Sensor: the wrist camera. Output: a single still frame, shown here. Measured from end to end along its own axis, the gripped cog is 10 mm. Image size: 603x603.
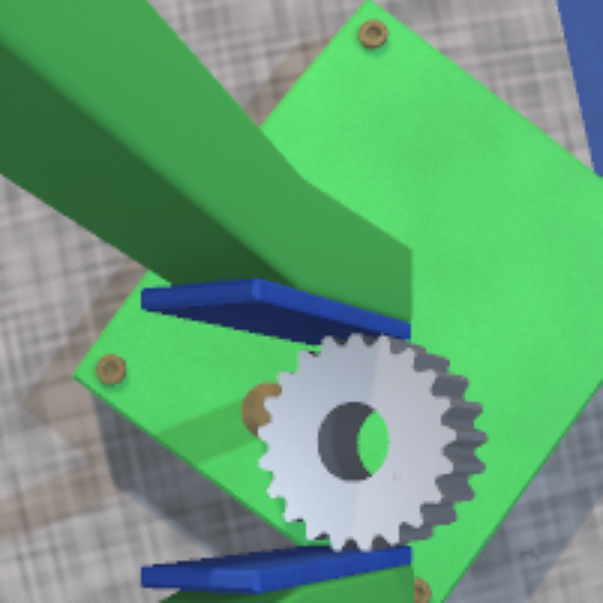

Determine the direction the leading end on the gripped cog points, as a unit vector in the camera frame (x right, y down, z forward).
[0.26, 0.01, 0.97]
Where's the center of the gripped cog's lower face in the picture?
[391, 443]
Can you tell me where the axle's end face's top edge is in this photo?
[269, 394]
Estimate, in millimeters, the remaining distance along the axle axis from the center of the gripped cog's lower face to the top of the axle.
Hard to tell when looking along the axis: roughly 20 to 37 mm. A side view would help.
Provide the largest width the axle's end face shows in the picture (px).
33 px
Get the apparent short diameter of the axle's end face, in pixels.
33 px
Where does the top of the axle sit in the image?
[269, 411]
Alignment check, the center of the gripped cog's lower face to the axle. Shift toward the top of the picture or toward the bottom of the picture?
up
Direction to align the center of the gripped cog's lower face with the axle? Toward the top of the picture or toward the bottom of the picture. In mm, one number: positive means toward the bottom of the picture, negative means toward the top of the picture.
-3.5
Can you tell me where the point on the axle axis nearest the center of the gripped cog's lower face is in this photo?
[265, 413]
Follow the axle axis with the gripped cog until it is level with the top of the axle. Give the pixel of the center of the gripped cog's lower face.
[373, 436]
